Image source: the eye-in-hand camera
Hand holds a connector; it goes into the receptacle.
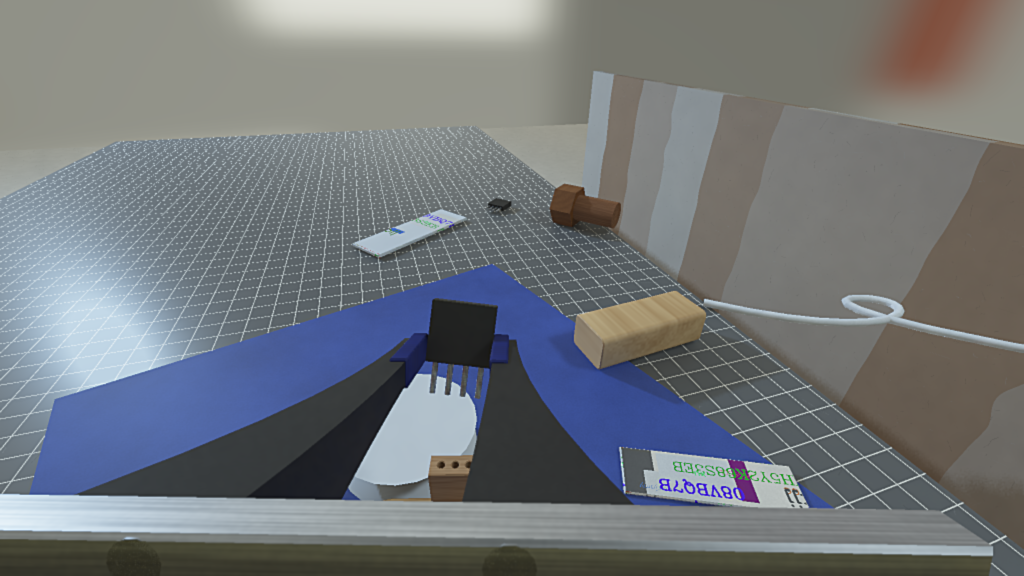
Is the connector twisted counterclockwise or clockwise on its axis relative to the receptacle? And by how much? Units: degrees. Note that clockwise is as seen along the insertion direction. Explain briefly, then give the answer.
Across its tip, its midline runs from (429, 392) to (480, 398)
Matched to the receptacle, that would run from (429, 392) to (480, 397)
So it's rolled about 2° clockwise
Answer: clockwise, 2°

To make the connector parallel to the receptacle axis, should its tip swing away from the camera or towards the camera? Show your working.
If it were straight, the connector would be seen about 45° from end-on
It's seen about 73° from end-on
Its upper end leans 73 - 45 = 28° away from the camera, so its tip points towards the camera
Answer: away

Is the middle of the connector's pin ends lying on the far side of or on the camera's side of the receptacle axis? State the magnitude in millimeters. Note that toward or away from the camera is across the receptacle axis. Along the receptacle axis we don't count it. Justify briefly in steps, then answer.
Tip at (454, 395), receptacle at (462, 464)
Gap along the axis ≈ 31.8 mm
Pushed straight in, it lands at (459, 457)
Its miss has a component of 7.8 px away from the camera
Scale that way ≈ 2.32 px/mm
Offset = 7.8 / 2.32 = 3.4 mm
Answer: far side, 3.4 mm

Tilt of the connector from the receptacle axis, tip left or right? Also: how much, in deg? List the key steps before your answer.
Tip at (454, 395)
30 mm back along its center line: (465, 306)
If it were straight, that would be at (449, 322)
The difference has a component of 17.6 px right
At about 3.21 px/mm, that's 17.6 / 3.21 = 5.5 mm
Its upper end leans asin(5.5 / 30) = 11° that way, so its tip points left
Answer: left, 11°

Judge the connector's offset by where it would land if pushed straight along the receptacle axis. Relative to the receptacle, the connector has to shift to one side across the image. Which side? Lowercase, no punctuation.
right

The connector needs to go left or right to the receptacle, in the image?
Right
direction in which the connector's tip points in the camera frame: [-0.12, 0.99, 0.04]
